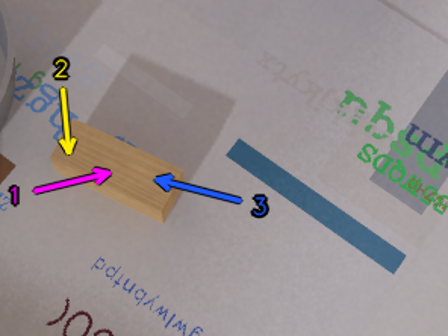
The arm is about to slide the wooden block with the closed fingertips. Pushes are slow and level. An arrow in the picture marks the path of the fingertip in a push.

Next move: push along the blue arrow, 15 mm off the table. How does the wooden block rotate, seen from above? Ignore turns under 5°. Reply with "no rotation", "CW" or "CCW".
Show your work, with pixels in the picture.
The push goes from (239, 200) to (157, 179).
In the picture, it goes mostly left.
The center of mass is at (118, 171).
The push's line passes through the center of mass.
Pushing left, through the center of mass, slides it with almost no turn.
Answer: no rotation
